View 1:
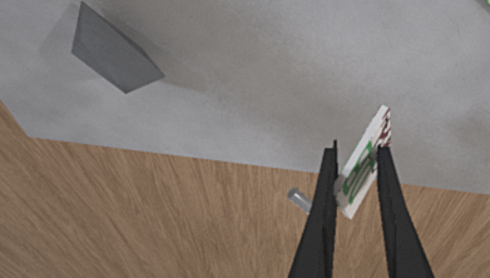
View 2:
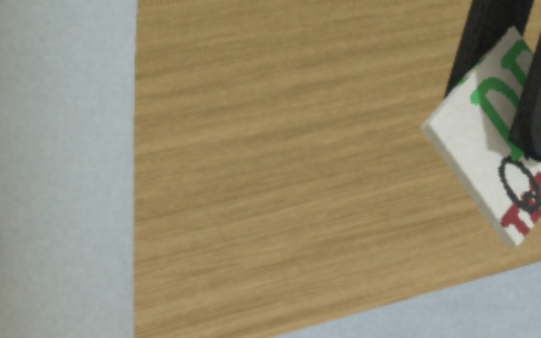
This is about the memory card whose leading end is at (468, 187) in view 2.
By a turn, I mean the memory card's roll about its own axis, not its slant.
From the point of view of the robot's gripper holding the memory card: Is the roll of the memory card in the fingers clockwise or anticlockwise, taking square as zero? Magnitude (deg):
Clockwise, 32°
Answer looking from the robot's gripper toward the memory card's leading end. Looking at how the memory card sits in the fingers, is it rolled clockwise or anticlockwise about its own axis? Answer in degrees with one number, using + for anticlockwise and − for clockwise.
-32
